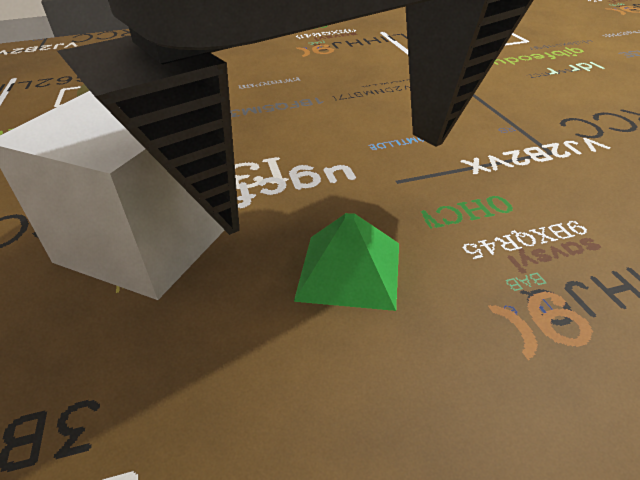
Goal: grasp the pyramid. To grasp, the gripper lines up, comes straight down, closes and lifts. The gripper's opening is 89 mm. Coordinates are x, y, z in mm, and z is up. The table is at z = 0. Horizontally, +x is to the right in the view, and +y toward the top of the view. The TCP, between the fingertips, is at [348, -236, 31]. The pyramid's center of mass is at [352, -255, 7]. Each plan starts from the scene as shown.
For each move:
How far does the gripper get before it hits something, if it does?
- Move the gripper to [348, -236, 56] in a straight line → All the way
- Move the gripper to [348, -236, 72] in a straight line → All the way
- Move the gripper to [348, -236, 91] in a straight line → All the way
